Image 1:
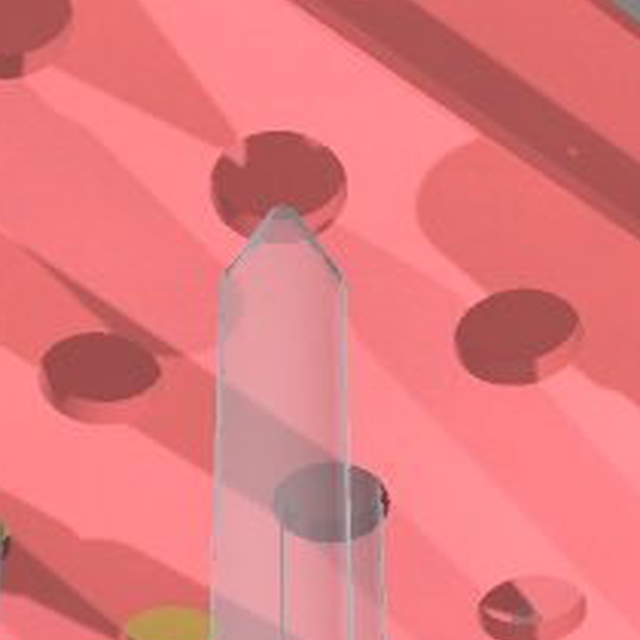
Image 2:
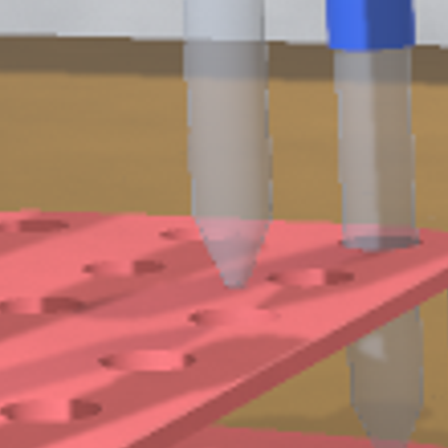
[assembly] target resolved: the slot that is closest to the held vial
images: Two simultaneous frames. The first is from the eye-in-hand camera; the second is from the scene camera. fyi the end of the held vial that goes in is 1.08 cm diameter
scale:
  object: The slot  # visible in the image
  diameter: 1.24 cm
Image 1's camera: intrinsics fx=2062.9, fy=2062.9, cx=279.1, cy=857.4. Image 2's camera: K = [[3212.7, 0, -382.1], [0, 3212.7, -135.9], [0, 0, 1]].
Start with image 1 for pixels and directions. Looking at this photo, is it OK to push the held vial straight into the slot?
Yes. It's lined up and straight, so slide it straight in.
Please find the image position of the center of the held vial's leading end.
x=282, y=218
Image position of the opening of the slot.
x=278, y=189
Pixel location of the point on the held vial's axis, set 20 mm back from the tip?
x=282, y=379
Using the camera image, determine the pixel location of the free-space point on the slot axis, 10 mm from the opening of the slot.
x=278, y=265
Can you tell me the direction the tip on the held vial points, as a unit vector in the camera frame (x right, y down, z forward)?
[0.00, -0.84, 0.55]
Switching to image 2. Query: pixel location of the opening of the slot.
x=233, y=317
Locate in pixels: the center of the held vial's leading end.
x=235, y=285
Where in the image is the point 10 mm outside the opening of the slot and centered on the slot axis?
x=230, y=243
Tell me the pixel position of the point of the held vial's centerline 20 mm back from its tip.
x=229, y=139
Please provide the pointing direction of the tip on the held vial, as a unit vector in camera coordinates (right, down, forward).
[0.05, 1.00, 0.05]
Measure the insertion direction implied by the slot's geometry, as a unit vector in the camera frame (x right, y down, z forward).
[0.06, 1.00, 0.05]
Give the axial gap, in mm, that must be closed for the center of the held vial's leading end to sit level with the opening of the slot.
4 mm
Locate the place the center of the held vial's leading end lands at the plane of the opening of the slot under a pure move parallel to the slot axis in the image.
x=237, y=317
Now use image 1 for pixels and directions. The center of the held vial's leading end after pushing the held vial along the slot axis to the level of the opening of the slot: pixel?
x=282, y=185
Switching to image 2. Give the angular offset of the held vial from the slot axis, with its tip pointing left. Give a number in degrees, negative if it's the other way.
0
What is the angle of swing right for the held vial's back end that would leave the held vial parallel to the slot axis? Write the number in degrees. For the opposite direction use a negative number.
0
